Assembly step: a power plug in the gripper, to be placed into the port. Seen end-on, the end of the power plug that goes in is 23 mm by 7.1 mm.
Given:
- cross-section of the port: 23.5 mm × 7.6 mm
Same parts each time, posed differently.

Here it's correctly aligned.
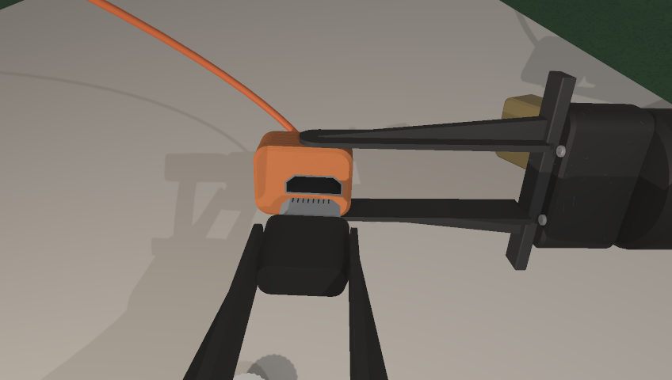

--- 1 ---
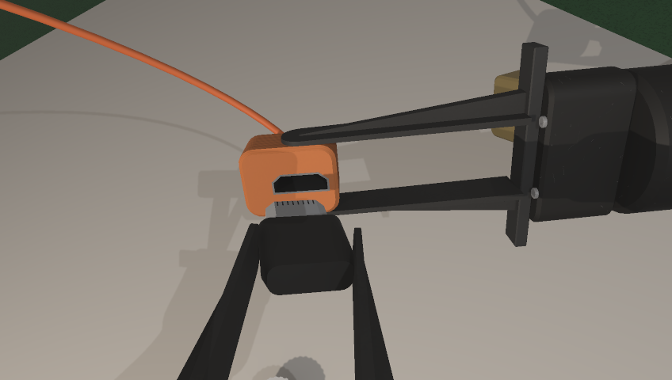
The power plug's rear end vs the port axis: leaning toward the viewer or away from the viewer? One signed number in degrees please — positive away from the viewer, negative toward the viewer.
-4

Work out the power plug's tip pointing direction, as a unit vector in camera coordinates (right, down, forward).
[-0.18, -0.40, 0.90]

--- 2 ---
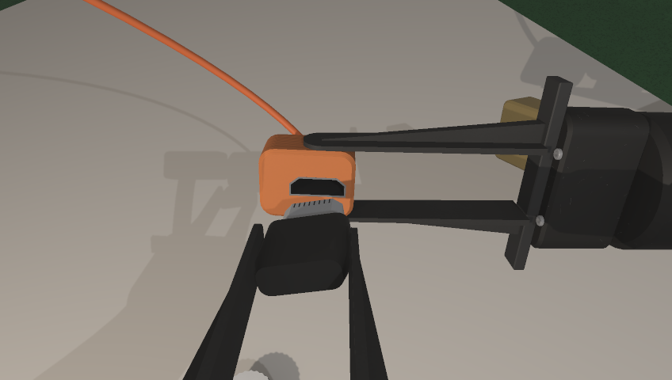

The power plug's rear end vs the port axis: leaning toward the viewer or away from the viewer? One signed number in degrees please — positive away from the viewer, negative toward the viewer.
-3

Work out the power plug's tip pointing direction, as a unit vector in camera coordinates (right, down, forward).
[0.05, -0.39, 0.92]
